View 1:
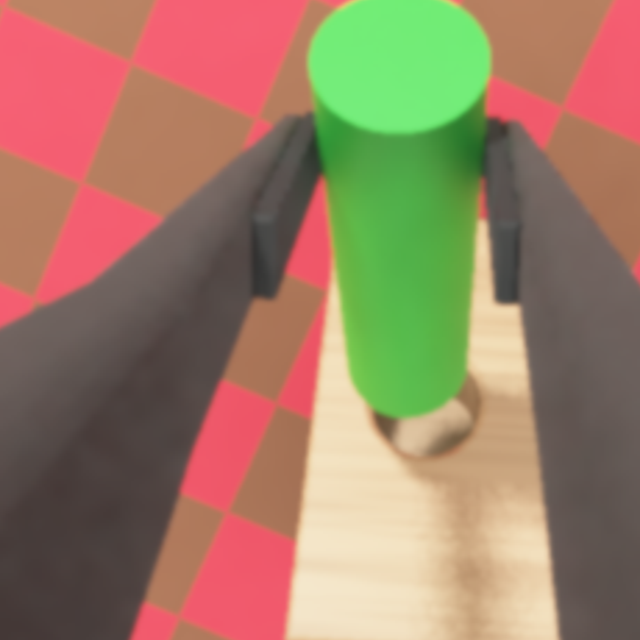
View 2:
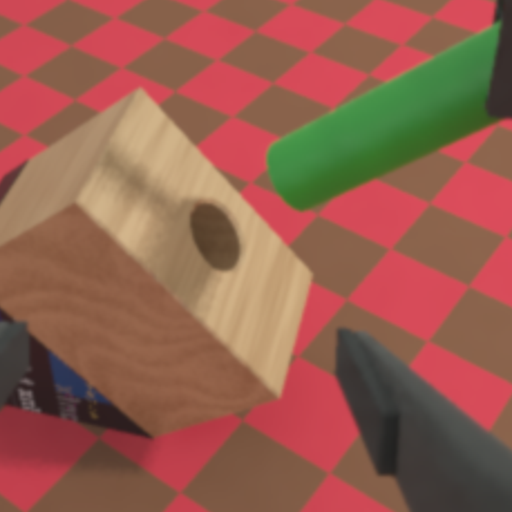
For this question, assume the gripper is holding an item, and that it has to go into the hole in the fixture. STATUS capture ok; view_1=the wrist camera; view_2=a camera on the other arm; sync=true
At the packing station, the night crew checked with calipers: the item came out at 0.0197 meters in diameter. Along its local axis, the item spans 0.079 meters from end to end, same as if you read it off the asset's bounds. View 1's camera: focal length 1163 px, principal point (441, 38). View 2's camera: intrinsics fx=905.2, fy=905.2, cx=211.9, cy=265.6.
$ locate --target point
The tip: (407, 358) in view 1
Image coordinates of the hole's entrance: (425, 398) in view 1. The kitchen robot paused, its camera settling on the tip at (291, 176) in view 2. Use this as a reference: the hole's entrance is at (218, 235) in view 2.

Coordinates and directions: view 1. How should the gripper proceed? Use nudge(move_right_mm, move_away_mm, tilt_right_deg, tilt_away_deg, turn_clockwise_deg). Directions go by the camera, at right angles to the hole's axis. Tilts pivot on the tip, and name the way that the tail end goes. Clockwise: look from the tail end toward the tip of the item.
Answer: nudge(3.0, 4.9, 0, 0, 0)
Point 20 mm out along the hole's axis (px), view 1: (425, 353)
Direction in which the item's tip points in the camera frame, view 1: [-0.01, 0.63, 0.78]
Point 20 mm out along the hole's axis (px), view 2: (274, 209)
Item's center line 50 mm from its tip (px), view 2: (465, 89)
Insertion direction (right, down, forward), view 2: [-0.72, 0.32, 0.61]
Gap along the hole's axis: 29.1 mm
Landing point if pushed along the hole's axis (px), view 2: (209, 216)
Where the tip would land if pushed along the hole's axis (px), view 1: (409, 425)
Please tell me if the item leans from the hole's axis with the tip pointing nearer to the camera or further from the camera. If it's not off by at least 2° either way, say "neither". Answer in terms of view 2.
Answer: neither
